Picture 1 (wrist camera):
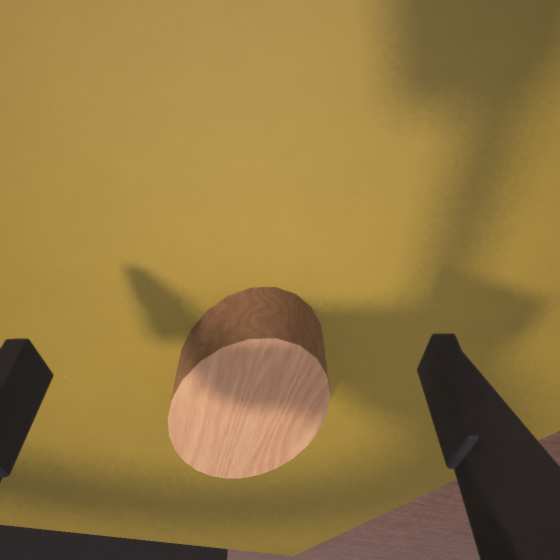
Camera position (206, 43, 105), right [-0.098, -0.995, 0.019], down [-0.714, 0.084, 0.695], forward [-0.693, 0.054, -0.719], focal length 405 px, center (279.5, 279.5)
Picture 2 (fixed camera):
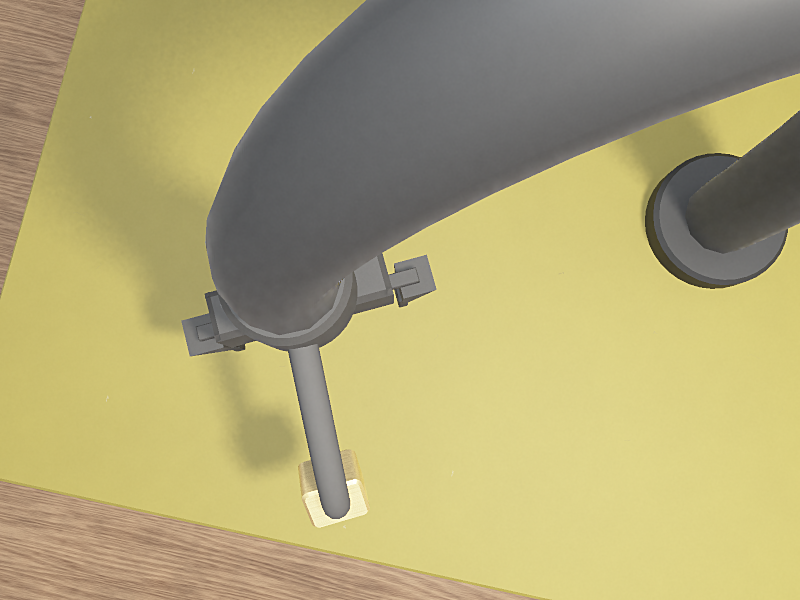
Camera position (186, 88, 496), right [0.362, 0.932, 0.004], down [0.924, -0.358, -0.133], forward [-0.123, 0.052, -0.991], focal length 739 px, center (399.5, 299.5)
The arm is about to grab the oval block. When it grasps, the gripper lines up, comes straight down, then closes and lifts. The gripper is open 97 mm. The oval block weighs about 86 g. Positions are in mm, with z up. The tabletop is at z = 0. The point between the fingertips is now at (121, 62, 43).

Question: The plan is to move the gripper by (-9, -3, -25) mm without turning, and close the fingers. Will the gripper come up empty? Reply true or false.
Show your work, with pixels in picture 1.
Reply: Open fingertips: (97, 307) and (405, 303)
Their height above the table: 18 mm
Way in: clear.
Between the pads: nothing. They close 4 mm to the side of it.
Answer: true
